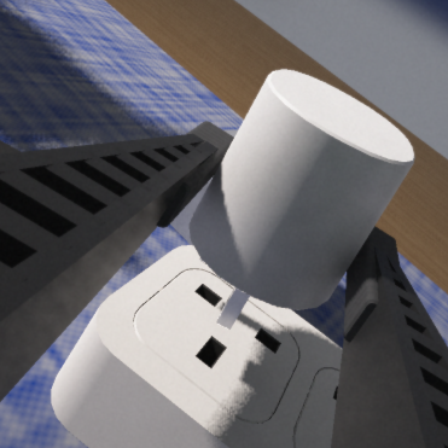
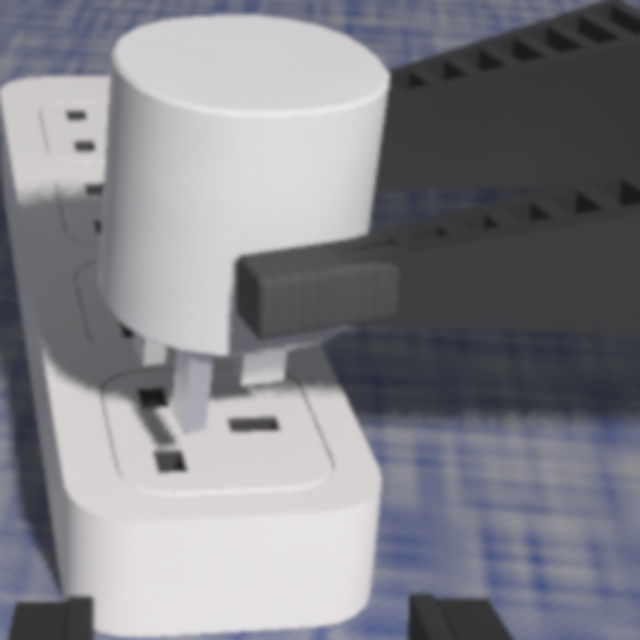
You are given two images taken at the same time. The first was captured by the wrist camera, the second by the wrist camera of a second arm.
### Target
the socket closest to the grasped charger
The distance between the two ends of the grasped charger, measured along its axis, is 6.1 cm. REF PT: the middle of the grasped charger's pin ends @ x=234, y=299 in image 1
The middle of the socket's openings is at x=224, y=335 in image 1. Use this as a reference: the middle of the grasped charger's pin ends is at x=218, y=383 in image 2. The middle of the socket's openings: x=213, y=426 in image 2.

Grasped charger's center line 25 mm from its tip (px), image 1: x=277, y=226
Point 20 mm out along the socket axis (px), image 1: x=261, y=280
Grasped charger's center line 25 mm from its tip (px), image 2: x=230, y=258
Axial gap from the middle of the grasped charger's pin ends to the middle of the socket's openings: 10.5 mm
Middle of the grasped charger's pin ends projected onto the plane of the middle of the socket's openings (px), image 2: x=216, y=434
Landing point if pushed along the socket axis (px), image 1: x=215, y=328
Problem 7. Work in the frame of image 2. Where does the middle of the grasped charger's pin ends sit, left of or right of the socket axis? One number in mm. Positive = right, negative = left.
0.6
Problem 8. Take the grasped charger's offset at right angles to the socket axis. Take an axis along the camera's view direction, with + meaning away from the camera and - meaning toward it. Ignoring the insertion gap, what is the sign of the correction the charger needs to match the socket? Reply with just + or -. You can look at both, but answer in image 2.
+
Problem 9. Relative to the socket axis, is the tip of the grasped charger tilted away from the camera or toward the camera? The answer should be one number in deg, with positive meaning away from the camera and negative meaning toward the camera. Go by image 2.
3
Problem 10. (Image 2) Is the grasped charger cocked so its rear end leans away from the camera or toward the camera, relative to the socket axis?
Toward
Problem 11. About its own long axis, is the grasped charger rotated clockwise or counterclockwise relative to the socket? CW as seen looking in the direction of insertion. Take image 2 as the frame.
Counterclockwise
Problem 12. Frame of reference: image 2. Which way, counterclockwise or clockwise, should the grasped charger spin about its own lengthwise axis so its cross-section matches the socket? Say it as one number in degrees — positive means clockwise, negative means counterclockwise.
10
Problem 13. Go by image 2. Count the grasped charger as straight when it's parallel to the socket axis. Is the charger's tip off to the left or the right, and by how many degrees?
The left, 2°
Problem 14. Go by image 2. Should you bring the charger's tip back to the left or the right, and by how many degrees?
The right, 2°
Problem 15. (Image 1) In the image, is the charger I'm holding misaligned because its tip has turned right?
Yes
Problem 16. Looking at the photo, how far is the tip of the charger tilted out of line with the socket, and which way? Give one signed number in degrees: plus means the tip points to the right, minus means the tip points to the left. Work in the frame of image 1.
3°
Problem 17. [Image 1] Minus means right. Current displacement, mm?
3.0 mm
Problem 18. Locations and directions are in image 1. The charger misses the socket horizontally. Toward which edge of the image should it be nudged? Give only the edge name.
right
